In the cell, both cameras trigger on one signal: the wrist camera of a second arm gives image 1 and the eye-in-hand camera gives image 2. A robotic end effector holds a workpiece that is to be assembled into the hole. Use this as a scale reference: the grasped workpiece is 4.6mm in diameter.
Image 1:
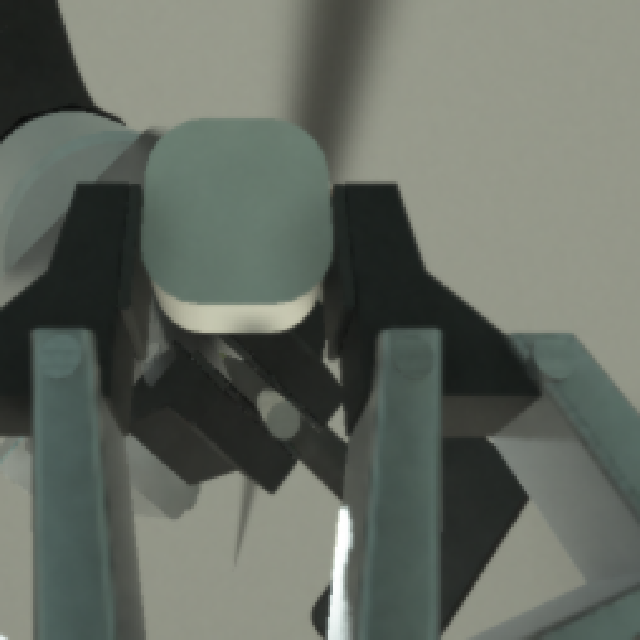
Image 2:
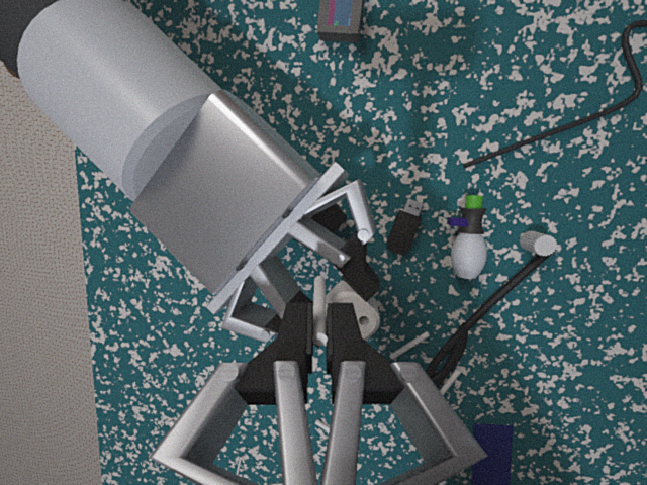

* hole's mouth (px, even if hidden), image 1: (271, 217)
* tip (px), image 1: (283, 420)
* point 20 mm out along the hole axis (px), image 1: (267, 255)
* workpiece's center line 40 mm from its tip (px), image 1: (269, 402)
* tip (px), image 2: (319, 280)
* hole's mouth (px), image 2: (363, 321)
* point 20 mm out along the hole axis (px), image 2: (364, 344)
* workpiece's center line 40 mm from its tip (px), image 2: (319, 336)
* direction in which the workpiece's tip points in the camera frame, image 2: [-0.01, -0.32, 0.95]
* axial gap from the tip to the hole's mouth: 2.7 mm
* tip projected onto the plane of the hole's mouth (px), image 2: (320, 278)
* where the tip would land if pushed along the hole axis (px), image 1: (284, 418)
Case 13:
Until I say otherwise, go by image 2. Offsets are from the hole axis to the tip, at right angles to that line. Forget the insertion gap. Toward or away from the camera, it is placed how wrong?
Too much toward the camera
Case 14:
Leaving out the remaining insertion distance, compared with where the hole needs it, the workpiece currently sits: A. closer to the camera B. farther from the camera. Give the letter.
A
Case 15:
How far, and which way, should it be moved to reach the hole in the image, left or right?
22.0 mm right
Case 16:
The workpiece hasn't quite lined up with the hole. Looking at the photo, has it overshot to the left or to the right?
It has overshot to the left.
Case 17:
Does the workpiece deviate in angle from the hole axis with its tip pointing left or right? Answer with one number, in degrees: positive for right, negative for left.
-8
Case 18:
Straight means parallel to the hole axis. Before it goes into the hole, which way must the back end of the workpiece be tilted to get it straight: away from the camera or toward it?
The back end must be tilted 6° toward the camera.
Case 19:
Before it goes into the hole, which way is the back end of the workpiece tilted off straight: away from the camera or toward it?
The back end is tilted 6° away from the camera.
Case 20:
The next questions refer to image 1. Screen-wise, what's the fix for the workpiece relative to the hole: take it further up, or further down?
Take it further up on the screen.
